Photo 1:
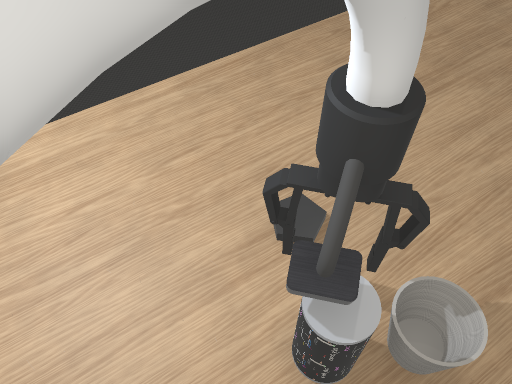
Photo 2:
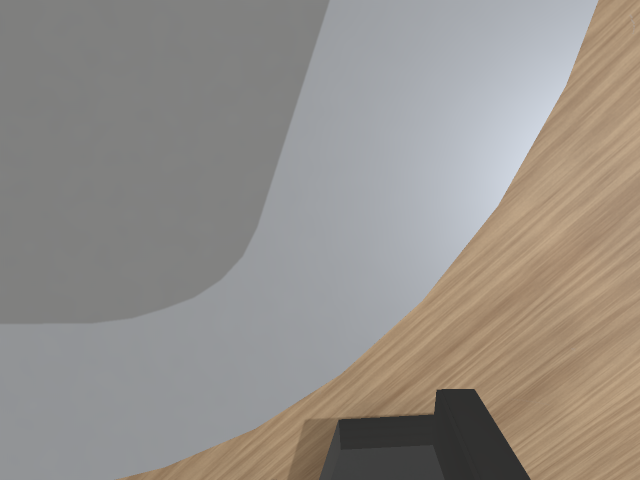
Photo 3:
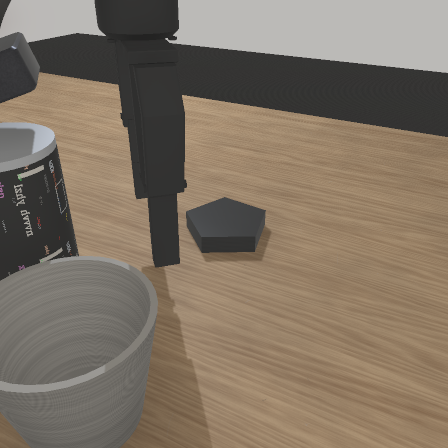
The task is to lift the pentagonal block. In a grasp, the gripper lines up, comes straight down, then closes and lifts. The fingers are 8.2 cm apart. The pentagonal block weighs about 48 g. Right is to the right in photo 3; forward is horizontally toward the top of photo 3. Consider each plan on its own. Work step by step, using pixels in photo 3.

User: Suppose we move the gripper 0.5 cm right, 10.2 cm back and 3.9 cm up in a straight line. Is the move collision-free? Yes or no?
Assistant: Path of the gripper's tip: (154, 224) to (130, 268)
Height above the table: 4.6 cm to 8.5 cm
After 4.4 cm, a finger hits the cup at (144, 276).
Answer: No

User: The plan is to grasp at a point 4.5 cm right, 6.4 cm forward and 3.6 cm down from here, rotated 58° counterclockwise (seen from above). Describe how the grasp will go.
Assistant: Open fingertips: (174, 214) and (263, 228)
Their height above the table: 1.0 cm
Way in: clear.
The fingers overlap it by 0.5 cm from their tips.
Width at the pads: 6.8 cm
Once gripped, the pads press on it head-on.
Weight: about 48 g
Center of mass: (226, 225), 0.3 cm horizontally from the middle of where it's gripped
The pads can hold that.
Answer: It's held firmly, and lifts cleanly.

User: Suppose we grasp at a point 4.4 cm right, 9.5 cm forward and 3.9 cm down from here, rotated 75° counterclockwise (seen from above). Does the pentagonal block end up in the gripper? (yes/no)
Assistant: Open fingertips: (174, 206) and (260, 206)
Their height above the table: 0.7 cm
Way in: clear.
The fingers overlap it by 0.8 cm from their tips.
They meet a corner or a slope.
That's too steep for friction to hold.
Answer: no

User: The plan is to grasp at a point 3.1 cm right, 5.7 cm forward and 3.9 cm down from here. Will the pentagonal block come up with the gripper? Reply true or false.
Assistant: Open fingertips: (191, 206) and (214, 254)
Their height above the table: 0.7 cm
Way in: clear.
The fingers overlap it by 0.9 cm from their tips.
Width at the pads: 5.4 cm
Once gripped, the pads press on it about 20° from head-on.
Weight: about 48 g
Center of mass: (226, 225), 2.2 cm horizontally from the middle of where it's gripped
The pads can hold that.
Answer: true

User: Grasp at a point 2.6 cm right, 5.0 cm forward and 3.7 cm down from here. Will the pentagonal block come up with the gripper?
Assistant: Open fingertips: (185, 207) and (207, 257)
Their height above the table: 1.0 cm
Way in: clear.
The fingers overlap it by 0.6 cm from their tips.
Width at the pads: 4.9 cm
Once gripped, the pads press on it about 20° from head-on.
Weight: about 48 g
Center of mass: (226, 225), 2.7 cm horizontally from the middle of where it's gripped
The pads can hold that.
Answer: Yes

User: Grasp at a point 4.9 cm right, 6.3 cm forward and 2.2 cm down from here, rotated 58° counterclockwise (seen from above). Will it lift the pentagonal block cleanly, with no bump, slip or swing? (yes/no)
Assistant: Open fingertips: (178, 201) and (269, 214)
Their height above the table: 2.4 cm
Way in: clear.
Between the pads: nothing. They close 0.8 cm short of it.
Answer: no

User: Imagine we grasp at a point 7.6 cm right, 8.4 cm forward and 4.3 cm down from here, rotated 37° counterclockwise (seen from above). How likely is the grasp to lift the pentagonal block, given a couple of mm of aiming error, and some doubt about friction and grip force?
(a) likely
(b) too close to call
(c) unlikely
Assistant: Open fingertips: (216, 203) and (289, 230)
Their height above the table: 0.4 cm
Way in: clear.
The fingers overlap it by 1.2 cm from their tips.
Width at the pads: 4.6 cm
Once gripped, the pads press on it about 20° from head-on.
Weight: about 48 g
Center of mass: (226, 225), 2.9 cm horizontally from the middle of where it's gripped
The pads can hold that.
Answer: a
